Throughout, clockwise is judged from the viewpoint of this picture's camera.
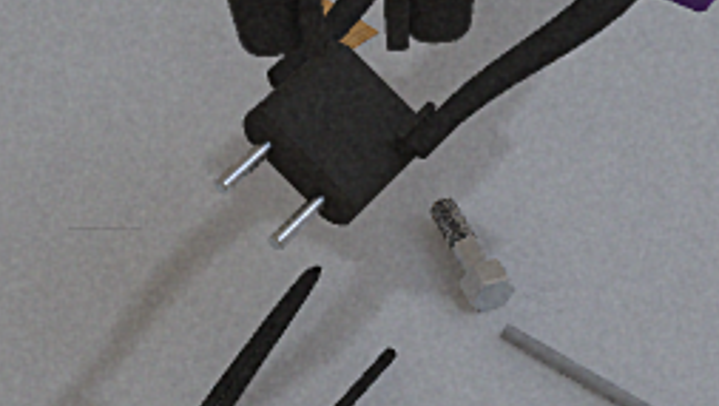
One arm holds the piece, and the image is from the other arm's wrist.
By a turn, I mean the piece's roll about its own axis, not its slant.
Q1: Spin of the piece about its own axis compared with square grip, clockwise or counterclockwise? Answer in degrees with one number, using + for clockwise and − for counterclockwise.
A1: 29
